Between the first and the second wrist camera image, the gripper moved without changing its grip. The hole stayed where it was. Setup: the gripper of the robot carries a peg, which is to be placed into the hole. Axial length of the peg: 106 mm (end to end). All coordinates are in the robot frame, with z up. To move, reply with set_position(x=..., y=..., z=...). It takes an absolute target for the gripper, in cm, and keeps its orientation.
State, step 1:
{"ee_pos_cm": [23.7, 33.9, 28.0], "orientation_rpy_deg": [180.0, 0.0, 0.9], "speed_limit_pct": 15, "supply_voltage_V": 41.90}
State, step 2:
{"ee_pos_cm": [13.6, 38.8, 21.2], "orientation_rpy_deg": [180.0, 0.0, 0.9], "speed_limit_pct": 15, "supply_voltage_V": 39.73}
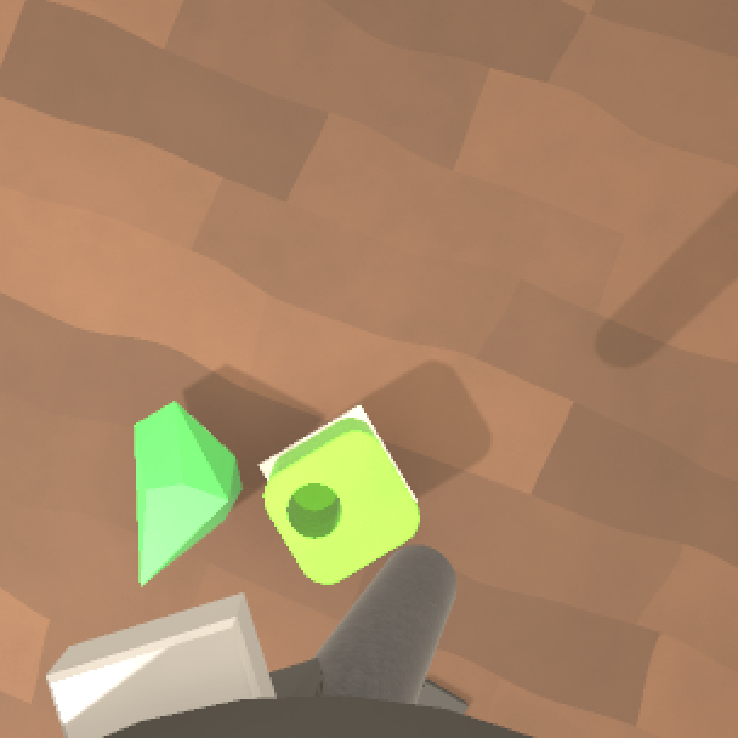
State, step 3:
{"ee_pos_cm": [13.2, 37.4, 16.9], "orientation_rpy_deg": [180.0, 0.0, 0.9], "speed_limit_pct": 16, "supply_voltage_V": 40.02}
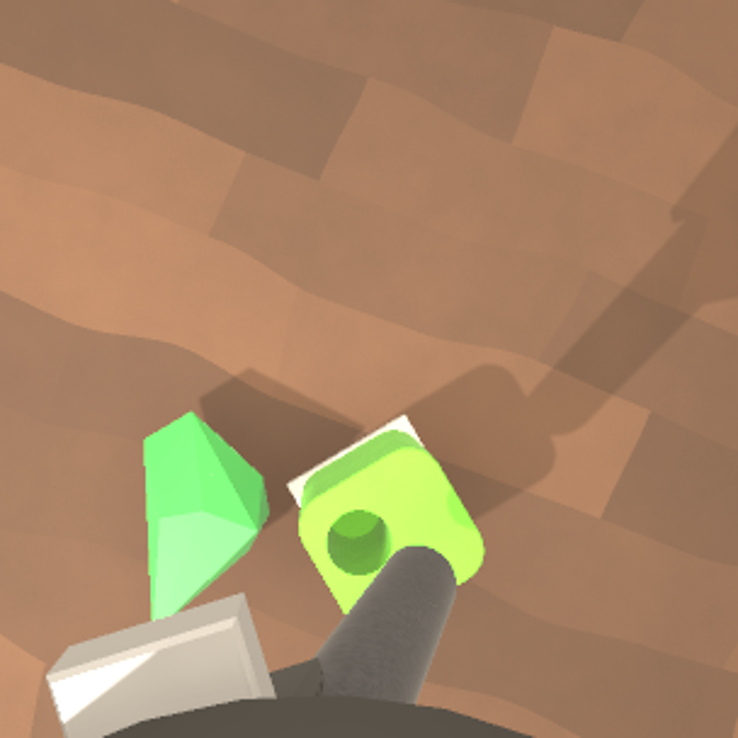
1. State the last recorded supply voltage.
40.02 V
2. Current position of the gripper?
[13.2, 37.4, 16.9]
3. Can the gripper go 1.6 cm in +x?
set_position(x=14.8, y=37.4, z=16.9)
